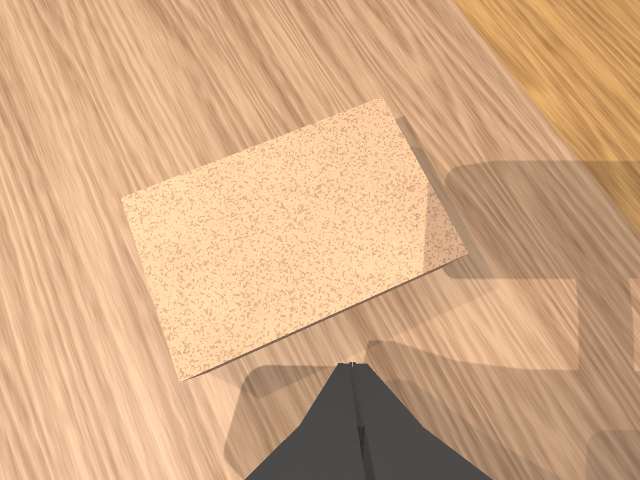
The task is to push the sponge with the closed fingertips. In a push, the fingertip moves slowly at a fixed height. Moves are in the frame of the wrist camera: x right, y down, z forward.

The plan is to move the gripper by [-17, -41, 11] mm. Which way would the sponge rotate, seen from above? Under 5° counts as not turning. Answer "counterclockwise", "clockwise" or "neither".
neither

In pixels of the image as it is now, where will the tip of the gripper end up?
[299, 245]

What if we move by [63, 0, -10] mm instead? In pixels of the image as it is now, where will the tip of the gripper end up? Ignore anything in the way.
[576, 391]

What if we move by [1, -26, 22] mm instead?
[349, 285]

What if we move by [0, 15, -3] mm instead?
[352, 431]

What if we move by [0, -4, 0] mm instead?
[351, 366]
